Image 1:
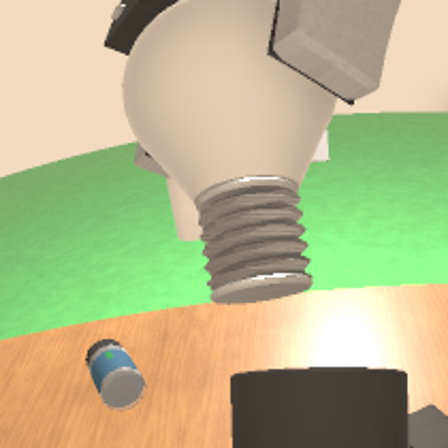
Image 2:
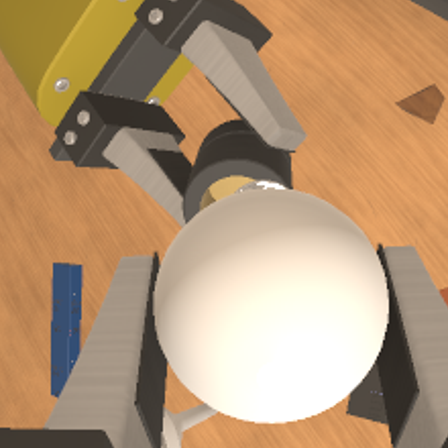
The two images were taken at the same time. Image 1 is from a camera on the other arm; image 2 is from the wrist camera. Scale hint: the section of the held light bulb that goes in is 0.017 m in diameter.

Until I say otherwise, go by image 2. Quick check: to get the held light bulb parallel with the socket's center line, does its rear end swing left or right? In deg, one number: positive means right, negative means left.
-2
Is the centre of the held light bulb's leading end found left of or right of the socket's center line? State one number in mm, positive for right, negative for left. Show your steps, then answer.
Leading end at (262,215), socket at (237,210)
Gap along the axis ≈ 13.0 mm
Pushed straight in, it lands at (264,189)
Its miss has a component of 24.1 px right
Scale that way ≈ 4.18 px/mm
Offset = 24.1 / 4.18 = 5.8 mm
Answer: 5.8
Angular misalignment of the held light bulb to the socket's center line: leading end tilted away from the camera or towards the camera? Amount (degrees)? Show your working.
If it were straight, the held light bulb would be seen about 28° from end-on
It's seen about 21° from end-on
Its rear end leans 28 - 21 = 7° towards the camera, so its leading end points away from the camera
Answer: 7° away
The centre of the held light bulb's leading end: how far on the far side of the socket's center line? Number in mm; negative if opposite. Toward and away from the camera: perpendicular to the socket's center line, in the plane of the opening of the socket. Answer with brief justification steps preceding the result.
Image 2: leading end at (262,215), socket at (237,210)
Image 1: leading end at (262,293), socket at (318,372)
Let g be the gap along the axis, d the offset away from image 2's camera, and s the offset to the right in image 2
s ≈ 5.8 mm
In image 2 it looks 0.2 mm out along the axis: 0.47 g + 0.88 d - 0.04 s = 0.2
In image 1 it looks 12.9 mm out along the axis: 1.0 g - 0.03 d - 0.05 s = 12.9
Solving: g = 13.0 mm, d = -6.5 mm
Answer: -6.5
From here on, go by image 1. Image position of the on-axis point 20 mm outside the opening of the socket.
(315,248)
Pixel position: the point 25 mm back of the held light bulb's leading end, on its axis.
(240,152)
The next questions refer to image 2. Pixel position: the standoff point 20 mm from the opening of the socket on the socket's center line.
(232,254)
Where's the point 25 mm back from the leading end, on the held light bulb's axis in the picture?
(267,266)
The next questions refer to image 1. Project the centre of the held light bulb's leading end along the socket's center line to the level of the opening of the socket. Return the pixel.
(263,374)
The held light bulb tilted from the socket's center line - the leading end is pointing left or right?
Right
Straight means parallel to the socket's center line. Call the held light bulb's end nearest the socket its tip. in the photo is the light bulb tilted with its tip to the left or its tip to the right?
right
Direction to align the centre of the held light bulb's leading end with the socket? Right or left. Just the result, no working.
Right
